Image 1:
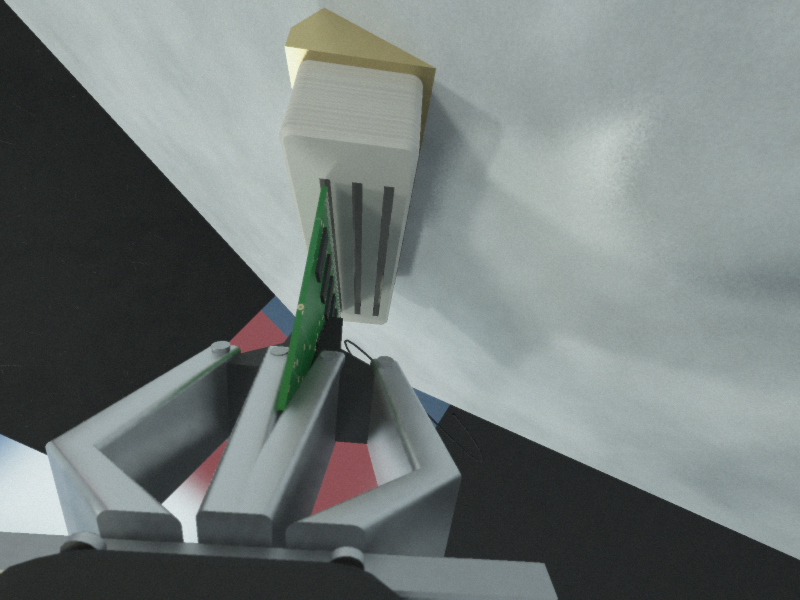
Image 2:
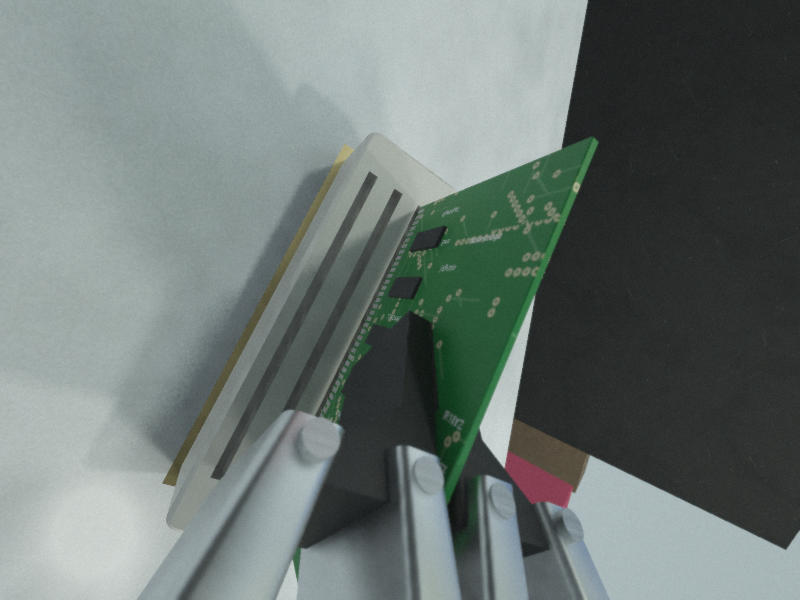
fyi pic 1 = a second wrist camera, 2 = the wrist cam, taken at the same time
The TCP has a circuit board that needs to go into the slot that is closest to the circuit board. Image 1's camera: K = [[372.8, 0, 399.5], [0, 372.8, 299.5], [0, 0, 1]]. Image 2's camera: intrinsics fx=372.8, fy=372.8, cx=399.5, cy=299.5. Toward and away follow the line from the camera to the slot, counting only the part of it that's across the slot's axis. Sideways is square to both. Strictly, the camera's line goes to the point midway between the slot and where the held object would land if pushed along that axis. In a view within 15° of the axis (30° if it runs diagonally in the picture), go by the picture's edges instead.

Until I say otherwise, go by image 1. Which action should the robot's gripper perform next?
It's lined up and straight, so push it straight in.
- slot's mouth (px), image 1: (334,264)
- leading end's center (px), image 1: (334,268)
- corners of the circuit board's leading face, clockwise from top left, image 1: (322,191), (327,191), (340,313), (337,312)
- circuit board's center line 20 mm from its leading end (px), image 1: (326,316)
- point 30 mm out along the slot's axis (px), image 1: (322,337)
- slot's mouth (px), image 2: (355,343)
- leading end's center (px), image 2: (356,344)
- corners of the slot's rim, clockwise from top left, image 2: (416,207), (424,212), (287,494), (277,491)
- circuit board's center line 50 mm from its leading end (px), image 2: (445,388)
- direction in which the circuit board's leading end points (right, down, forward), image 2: [-0.40, -0.04, 0.91]
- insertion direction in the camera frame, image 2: [-0.40, -0.05, 0.91]
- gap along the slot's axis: 2 mm
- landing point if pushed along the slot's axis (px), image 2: (355,343)
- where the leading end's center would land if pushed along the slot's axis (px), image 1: (334,264)
